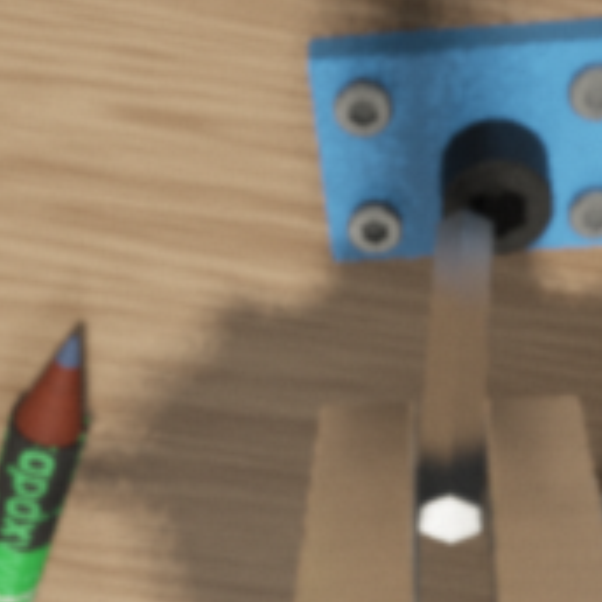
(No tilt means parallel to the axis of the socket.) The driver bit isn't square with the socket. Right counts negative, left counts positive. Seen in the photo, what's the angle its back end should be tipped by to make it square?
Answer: -4°

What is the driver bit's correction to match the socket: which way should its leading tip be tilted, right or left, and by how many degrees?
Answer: Left, 4 degrees

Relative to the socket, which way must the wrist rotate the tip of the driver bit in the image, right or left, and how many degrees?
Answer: Left, 4 degrees

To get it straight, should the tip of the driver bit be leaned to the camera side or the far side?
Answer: Lean it 4° to the far side.

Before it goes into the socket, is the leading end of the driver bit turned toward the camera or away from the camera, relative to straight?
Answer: toward

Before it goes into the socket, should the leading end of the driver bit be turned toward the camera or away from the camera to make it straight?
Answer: away

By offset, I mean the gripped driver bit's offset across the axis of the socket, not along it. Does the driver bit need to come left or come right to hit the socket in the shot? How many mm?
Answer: Right, 3.7 mm

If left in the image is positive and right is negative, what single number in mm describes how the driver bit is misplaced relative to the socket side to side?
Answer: +3.7 mm

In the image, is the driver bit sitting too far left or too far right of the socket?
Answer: Left
